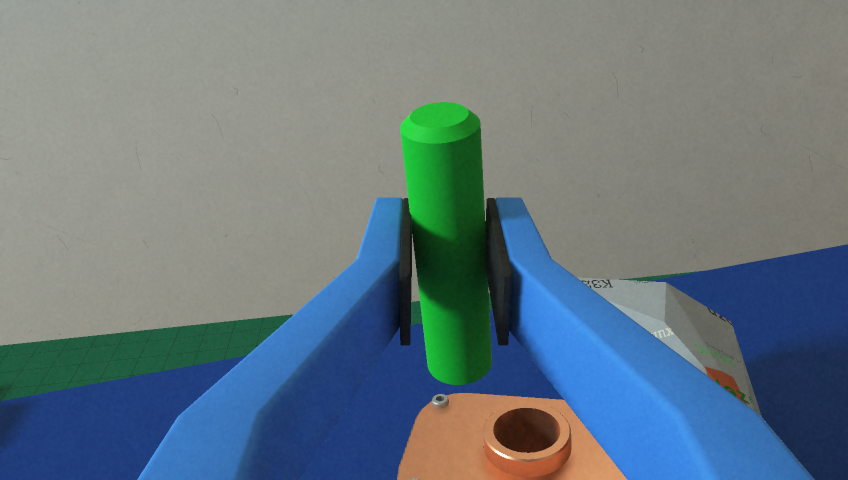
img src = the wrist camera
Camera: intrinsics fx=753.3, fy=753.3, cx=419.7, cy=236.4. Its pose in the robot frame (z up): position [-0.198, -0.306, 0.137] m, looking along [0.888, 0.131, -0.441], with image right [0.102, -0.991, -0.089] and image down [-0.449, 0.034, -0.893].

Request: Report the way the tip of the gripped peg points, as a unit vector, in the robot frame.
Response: [0.14, 0.01, -0.99]
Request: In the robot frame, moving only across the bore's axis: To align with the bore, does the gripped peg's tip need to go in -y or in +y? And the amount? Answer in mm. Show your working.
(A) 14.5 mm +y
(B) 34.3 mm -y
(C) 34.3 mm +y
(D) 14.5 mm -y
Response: Move right ≈ 14.8 mm, along [0.05, -1.00, 0.00]
Move away from the camera ≈ 6.0 mm, along [1.00, 0.05, 0.00]
y: 14.8 × -1.0 + 6.0 × 0.05 = -14.5 mm
So: D
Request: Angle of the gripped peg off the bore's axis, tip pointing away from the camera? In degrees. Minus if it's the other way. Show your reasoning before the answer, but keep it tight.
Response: Tip at (460, 367)
50 mm back along its center line: (444, 177)
If it were straight, that would be at (443, 162)
The difference has a component of 13.3 px towards the camera
At about 1.89 px/mm, that's 13.3 / 1.89 = 7.0 mm
Its rear end leans asin(7.0 / 50) = 8° that way, so its tip points away from the camera
So: 8
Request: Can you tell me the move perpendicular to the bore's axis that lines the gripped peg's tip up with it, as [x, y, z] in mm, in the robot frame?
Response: [6.7, -14.5, 0.0]
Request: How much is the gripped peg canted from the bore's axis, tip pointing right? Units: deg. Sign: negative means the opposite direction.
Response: 0
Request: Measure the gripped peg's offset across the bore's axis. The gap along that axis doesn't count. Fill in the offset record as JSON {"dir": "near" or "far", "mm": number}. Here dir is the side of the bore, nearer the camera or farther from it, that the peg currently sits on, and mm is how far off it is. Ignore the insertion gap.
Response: {"dir": "near", "mm": 6.0}
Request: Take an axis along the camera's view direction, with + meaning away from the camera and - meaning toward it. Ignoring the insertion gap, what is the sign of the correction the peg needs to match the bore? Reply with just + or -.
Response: +
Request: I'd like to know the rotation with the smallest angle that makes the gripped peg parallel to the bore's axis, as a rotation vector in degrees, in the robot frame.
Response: [-1, 8, 0]
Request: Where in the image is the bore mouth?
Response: (526, 429)
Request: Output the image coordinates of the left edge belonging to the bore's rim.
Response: (493, 430)
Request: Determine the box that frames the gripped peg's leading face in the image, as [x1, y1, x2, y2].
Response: [436, 351, 483, 384]
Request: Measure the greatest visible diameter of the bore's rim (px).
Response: 67 px
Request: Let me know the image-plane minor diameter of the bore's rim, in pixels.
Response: 45 px
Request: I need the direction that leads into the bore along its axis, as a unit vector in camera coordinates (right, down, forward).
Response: [0.09, 0.89, 0.44]
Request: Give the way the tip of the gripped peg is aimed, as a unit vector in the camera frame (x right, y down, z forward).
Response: [0.09, 0.82, 0.56]
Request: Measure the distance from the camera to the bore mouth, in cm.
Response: 19.4 cm
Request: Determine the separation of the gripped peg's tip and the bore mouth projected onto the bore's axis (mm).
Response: 23.8 mm
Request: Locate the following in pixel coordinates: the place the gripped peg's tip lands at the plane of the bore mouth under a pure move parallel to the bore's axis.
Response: (466, 448)
